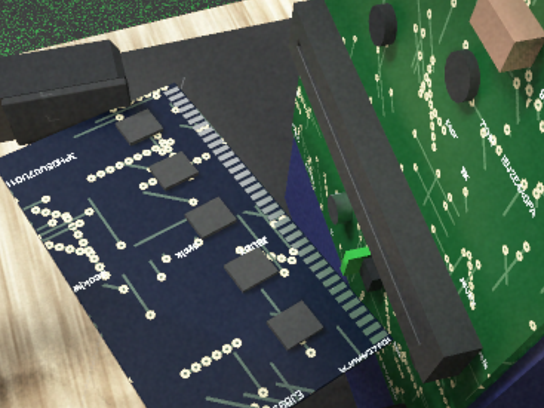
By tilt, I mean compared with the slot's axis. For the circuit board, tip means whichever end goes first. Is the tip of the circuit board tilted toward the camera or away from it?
away
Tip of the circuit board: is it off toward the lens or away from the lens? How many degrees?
Away from the lens, 14.4°
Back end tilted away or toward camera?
toward
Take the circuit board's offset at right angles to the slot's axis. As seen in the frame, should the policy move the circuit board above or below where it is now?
Above
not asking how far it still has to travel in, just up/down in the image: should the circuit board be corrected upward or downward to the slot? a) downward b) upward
b
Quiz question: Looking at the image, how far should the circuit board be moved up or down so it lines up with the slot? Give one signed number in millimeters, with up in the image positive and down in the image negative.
+2.0 mm
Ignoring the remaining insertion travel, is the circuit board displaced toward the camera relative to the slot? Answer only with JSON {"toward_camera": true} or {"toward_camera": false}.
{"toward_camera": false}
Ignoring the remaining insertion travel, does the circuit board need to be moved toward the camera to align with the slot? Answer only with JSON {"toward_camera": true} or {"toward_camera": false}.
{"toward_camera": true}
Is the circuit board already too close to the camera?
No
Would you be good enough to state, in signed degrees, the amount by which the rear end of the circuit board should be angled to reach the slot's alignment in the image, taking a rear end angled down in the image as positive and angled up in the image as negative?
-14.5°
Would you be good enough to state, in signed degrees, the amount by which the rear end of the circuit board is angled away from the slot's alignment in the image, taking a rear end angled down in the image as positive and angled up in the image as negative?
+14.5°
